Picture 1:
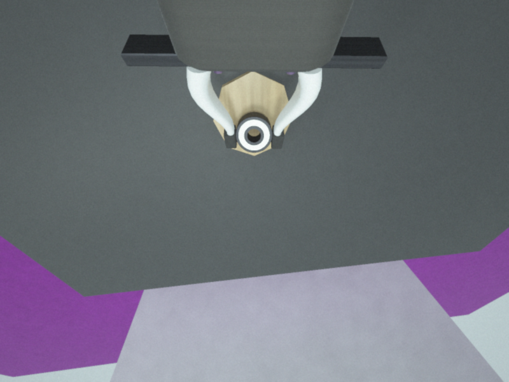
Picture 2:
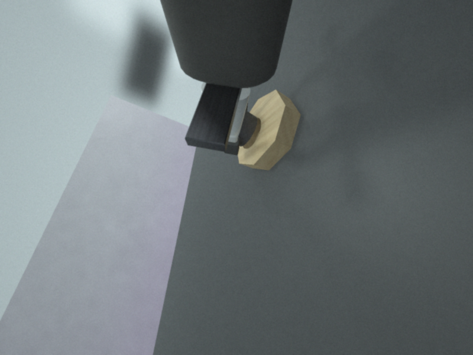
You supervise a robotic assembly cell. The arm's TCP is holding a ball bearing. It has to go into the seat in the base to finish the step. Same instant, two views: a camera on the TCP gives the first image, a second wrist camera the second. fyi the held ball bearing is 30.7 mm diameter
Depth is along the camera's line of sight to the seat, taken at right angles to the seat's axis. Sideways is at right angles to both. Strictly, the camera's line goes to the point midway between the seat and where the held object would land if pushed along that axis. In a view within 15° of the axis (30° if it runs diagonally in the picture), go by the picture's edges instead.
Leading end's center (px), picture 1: (254,129)
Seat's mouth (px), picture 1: (253,128)
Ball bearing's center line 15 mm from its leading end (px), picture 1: (254,135)
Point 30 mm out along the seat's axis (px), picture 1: (257,140)
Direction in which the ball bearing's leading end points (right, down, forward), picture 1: [0.00, -0.60, 0.80]
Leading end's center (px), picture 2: (247,131)
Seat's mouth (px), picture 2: (251,133)
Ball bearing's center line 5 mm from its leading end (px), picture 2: (242,129)
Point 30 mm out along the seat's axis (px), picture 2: (222,120)
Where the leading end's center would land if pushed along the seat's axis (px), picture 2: (251,133)
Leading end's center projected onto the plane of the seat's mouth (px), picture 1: (253,128)
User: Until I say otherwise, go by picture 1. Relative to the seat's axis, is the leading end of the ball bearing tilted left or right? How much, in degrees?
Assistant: Right, 6 degrees
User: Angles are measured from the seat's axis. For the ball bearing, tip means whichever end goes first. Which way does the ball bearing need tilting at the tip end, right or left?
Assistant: Left
